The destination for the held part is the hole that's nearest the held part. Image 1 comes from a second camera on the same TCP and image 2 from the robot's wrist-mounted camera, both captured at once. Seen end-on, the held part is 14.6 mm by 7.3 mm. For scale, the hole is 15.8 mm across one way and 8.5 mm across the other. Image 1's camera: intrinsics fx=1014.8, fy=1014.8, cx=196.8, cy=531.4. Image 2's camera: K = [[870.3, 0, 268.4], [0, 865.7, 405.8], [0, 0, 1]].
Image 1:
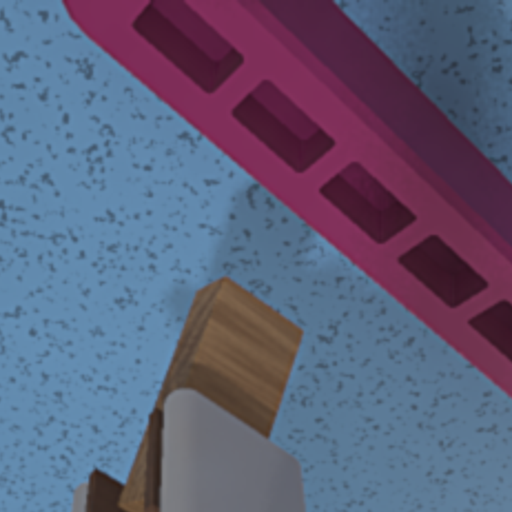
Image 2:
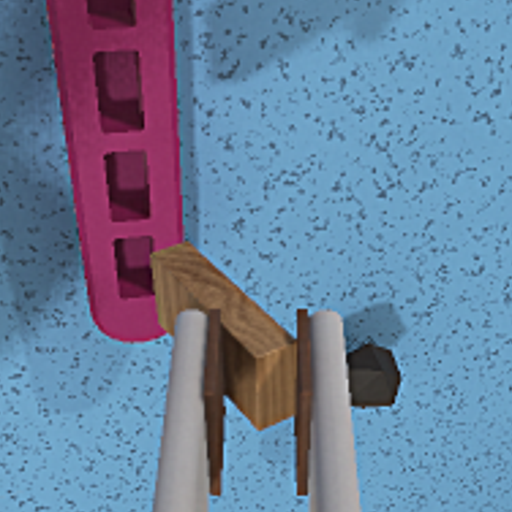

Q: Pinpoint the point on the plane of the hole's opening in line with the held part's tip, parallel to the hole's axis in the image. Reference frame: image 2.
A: [143, 179]
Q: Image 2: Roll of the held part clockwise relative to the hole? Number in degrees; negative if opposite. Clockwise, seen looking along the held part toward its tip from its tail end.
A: -1.7
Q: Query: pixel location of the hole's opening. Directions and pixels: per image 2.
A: [128, 187]
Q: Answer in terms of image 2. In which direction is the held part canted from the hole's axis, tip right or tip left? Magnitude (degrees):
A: Left, 18.9°
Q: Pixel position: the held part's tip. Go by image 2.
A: [172, 283]
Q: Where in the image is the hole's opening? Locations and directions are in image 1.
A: [283, 128]
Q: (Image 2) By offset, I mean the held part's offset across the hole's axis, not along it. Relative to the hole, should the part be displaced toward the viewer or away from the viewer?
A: Away from the viewer
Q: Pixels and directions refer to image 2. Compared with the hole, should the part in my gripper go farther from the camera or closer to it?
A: It should go farther from the camera.
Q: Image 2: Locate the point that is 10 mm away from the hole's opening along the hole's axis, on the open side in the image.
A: [134, 211]
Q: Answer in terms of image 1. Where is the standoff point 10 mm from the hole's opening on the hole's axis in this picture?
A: [277, 167]
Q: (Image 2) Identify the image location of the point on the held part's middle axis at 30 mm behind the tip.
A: [265, 375]
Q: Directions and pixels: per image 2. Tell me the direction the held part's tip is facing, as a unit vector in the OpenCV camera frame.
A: [-0.54, -0.56, 0.63]
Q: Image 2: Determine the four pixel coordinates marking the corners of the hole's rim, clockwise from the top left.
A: [103, 153], [146, 149], [151, 218], [111, 223]
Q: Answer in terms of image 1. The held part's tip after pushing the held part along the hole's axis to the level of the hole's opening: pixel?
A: [275, 146]
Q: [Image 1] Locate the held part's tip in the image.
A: [250, 310]
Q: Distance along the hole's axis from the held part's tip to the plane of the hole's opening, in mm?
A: 37.7 mm
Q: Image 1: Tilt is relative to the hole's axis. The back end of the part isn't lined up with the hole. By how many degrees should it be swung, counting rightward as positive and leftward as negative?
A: +9.4°
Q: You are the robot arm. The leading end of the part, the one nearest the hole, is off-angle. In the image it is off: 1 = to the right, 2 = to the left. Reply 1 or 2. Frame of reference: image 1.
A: 1
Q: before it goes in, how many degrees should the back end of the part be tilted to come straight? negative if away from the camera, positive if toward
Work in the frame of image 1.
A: +16.4°
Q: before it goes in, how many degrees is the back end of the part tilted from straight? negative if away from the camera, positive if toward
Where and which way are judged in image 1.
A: -16.4°
